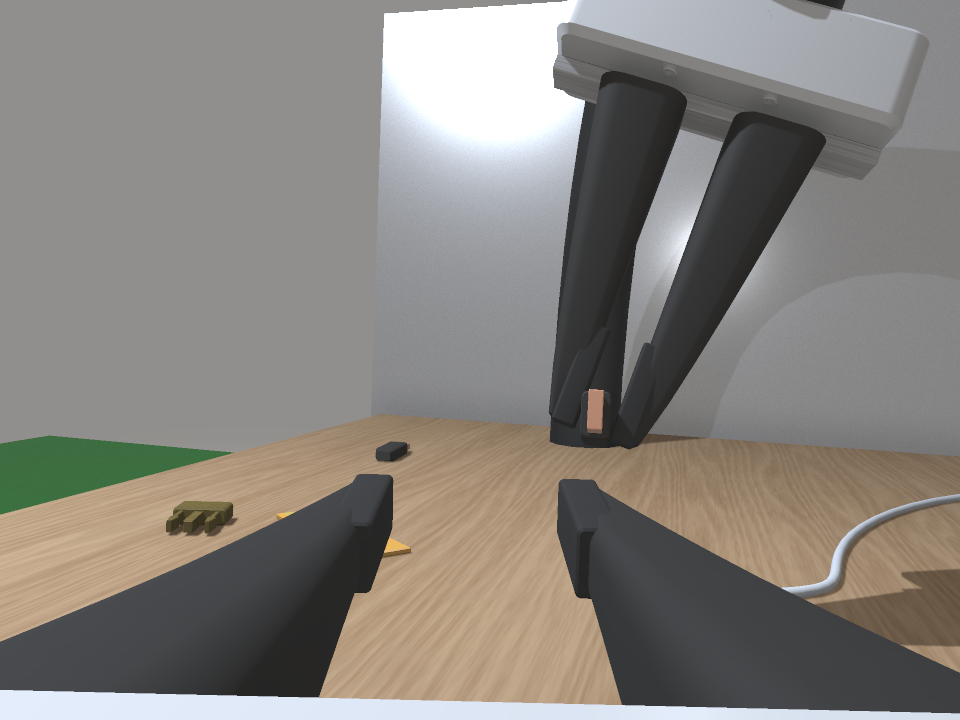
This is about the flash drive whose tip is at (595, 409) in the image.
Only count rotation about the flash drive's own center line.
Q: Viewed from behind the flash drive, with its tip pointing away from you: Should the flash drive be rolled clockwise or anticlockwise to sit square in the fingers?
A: anticlockwise
